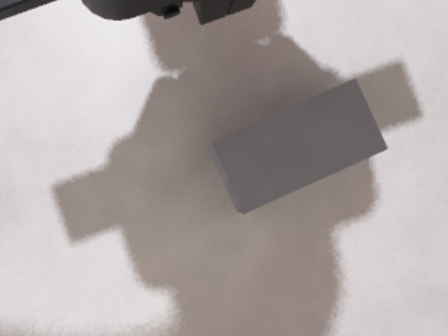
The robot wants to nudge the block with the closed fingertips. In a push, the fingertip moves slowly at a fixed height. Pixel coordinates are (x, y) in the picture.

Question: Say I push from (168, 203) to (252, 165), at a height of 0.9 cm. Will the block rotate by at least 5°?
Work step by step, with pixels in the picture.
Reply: In the picture, it goes mostly right.
The center of mass is at (293, 147).
The push's line passes through the center of mass.
Pushing right, through the center of mass, slides it with almost no turn.
Answer: No
